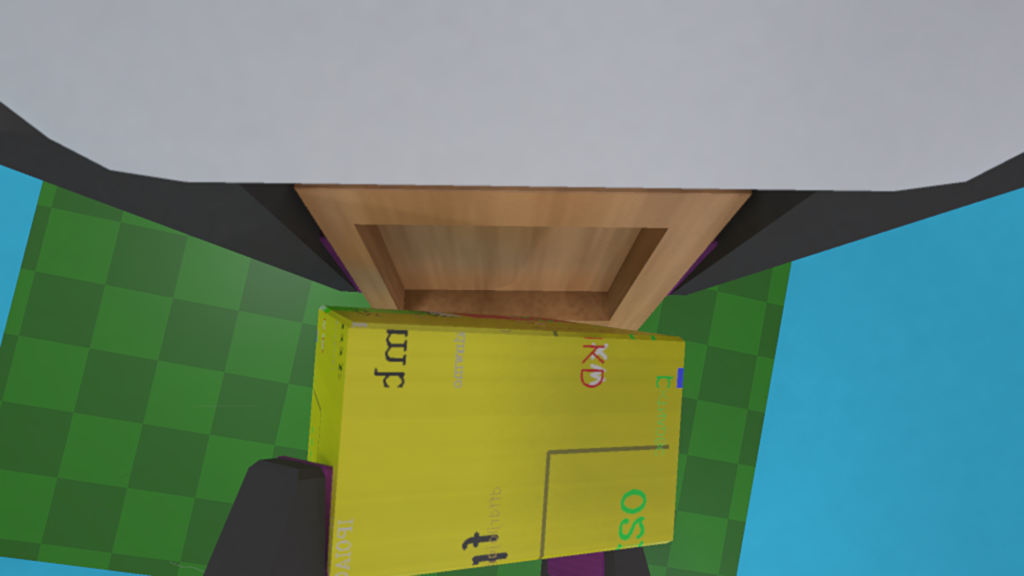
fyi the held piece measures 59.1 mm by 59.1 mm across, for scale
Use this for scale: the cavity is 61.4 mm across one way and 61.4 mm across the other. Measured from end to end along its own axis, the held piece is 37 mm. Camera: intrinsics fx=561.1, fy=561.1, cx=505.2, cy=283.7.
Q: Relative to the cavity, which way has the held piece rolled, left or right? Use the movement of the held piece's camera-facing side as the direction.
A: Right

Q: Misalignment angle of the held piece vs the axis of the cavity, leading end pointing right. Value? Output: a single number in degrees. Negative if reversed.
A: 3

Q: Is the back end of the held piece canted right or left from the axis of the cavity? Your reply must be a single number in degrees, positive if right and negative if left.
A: -3

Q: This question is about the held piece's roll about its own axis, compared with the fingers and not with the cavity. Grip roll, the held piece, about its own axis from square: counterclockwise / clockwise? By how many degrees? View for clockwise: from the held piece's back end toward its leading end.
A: Counterclockwise, 25°

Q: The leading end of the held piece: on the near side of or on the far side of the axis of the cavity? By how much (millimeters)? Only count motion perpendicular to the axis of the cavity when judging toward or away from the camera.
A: Near side, 16 mm

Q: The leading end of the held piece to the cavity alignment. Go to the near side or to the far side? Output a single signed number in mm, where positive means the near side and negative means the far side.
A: -16

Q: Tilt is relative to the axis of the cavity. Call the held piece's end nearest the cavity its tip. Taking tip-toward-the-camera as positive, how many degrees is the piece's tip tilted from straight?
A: 20 degrees

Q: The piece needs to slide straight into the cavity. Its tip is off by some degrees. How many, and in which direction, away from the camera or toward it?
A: 20 degrees, toward the camera.
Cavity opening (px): (508, 282)
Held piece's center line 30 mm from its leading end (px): (467, 462)
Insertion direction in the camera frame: [0.01, -0.93, 0.36]
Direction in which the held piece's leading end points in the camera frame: [0.07, -1.00, 0.02]
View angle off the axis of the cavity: 69°
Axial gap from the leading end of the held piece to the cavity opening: 14 mm
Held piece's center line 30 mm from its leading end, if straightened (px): (473, 469)
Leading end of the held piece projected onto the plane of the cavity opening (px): (478, 255)
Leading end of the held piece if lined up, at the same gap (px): (508, 339)
